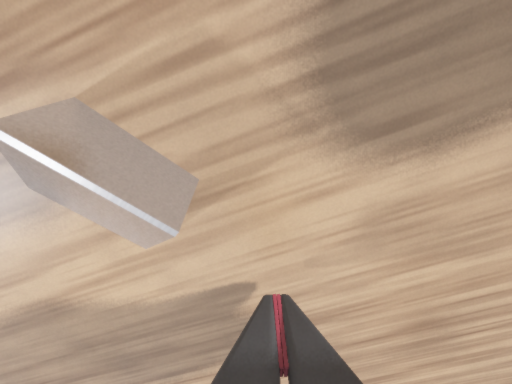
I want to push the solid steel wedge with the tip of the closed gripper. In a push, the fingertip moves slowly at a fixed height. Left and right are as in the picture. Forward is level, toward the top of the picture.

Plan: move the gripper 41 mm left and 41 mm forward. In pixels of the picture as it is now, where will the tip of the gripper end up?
[156, 216]

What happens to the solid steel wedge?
It slides along with almost no turn.

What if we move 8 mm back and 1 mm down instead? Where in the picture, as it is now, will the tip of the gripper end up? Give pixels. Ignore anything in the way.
[274, 308]

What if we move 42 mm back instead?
[272, 356]
